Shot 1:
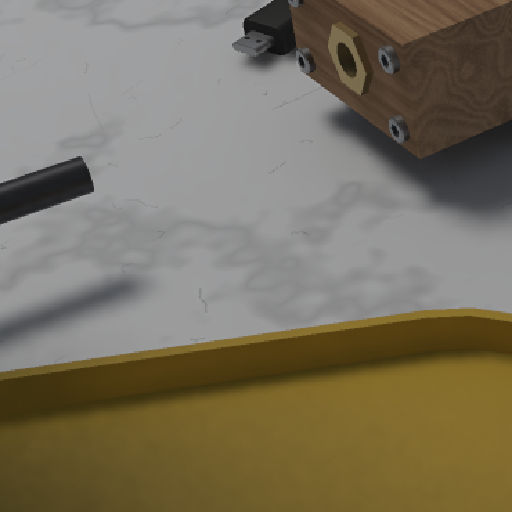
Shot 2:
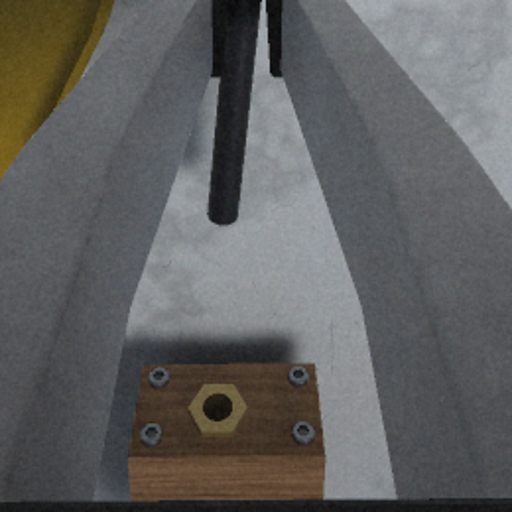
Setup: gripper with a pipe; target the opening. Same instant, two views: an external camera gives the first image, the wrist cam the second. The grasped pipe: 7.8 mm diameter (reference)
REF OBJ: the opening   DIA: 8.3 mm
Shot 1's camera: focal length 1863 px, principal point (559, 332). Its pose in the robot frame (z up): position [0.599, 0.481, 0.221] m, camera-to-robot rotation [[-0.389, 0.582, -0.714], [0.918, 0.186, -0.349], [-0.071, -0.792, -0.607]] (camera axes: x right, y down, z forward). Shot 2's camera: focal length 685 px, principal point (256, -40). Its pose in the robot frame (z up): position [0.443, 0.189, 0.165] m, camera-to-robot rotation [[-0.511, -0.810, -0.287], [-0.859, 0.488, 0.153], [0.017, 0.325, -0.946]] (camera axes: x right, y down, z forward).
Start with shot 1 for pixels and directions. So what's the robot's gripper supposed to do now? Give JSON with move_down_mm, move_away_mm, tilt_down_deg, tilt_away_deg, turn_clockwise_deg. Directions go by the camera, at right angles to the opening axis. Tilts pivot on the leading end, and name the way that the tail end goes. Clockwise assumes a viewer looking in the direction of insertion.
{"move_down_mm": -2.0, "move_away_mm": -3.3, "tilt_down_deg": 3, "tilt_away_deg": -4, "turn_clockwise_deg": 0}
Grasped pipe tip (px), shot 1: (86, 174)
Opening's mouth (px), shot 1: (346, 60)
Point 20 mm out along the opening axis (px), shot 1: (265, 92)
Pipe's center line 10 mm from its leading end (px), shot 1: (39, 190)
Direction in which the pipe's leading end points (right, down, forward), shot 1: [0.86, -0.36, 0.37]
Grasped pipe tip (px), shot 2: (222, 214)
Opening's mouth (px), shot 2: (217, 407)
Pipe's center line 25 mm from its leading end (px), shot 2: (231, 129)
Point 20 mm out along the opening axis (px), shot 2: (217, 351)
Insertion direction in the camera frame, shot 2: [-0.01, 0.95, 0.32]
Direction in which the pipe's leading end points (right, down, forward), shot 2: [-0.10, 0.94, 0.32]
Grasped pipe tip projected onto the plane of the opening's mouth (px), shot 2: (224, 395)
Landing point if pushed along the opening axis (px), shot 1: (344, 71)
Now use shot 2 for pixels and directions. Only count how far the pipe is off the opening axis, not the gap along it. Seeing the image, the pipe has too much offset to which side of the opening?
The right
